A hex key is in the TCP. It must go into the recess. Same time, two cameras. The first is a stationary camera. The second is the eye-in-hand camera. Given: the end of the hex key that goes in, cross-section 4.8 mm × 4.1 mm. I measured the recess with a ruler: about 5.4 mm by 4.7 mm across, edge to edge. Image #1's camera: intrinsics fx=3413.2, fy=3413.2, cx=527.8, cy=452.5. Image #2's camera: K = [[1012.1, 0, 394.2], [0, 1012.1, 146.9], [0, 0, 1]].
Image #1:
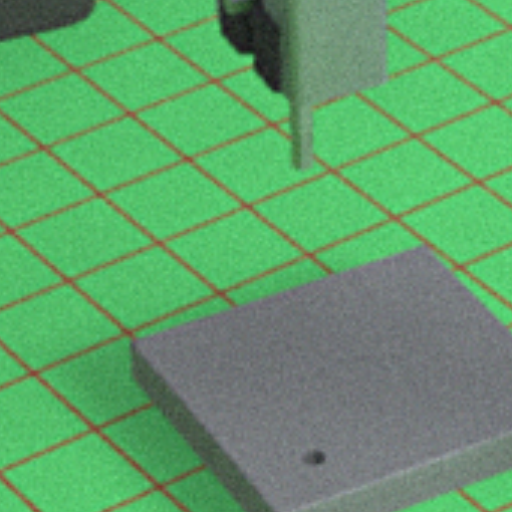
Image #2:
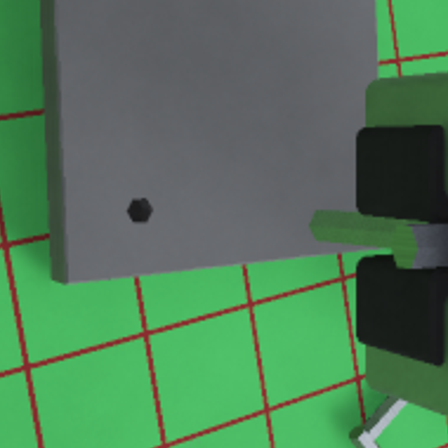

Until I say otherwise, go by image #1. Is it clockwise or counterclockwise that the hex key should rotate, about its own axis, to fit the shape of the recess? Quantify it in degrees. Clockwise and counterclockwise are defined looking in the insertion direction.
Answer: 2.2 deg counterclockwise
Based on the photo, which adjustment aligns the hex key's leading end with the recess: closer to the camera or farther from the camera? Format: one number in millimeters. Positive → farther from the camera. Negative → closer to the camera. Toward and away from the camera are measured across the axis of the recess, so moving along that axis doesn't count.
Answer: -1.0
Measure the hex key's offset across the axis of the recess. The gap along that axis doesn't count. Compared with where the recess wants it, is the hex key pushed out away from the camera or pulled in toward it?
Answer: Pushed out
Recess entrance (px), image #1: (314, 458)
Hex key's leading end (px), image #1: (302, 165)
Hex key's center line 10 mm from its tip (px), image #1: (301, 120)
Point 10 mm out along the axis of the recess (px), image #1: (313, 419)
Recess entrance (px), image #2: (140, 210)
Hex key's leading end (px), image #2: (322, 225)
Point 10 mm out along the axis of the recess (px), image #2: (159, 213)
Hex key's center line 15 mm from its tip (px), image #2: (383, 229)
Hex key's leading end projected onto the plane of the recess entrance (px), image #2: (139, 204)
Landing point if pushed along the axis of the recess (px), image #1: (310, 455)
